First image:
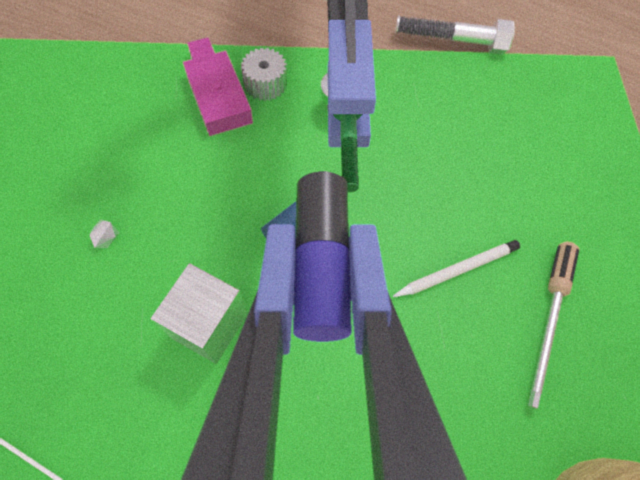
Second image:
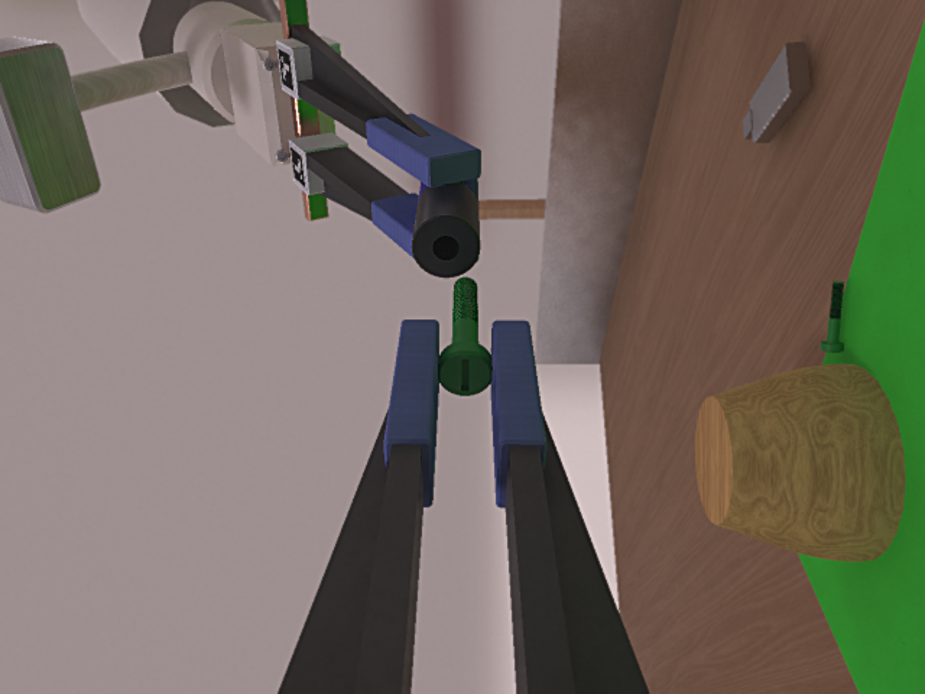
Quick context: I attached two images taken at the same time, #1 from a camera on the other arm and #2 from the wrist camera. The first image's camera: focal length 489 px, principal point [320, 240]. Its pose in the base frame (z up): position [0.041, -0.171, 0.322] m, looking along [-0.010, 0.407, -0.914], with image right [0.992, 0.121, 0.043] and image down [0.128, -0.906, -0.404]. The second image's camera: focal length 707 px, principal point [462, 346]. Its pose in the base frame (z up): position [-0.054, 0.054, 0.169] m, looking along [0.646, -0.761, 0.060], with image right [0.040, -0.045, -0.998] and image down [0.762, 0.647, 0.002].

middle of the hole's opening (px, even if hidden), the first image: [322, 184]
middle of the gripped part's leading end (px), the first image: [350, 188]
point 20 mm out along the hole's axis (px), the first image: [321, 135]
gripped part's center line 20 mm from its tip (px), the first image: [348, 140]
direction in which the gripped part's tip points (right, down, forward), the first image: [0.00, 0.90, -0.44]
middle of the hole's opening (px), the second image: [445, 248]
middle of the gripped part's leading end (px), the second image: [465, 287]
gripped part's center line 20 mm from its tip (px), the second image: [465, 330]
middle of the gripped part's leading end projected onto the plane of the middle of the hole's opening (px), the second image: [465, 283]
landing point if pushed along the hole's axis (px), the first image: [350, 192]
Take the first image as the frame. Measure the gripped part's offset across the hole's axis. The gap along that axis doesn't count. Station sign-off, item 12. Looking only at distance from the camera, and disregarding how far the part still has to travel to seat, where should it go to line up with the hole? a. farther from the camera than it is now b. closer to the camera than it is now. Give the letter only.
b
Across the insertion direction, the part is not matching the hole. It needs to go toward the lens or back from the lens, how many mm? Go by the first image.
Toward the lens, 5.2 mm.
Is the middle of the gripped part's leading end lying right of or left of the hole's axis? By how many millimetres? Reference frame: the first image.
right, 9.4 mm
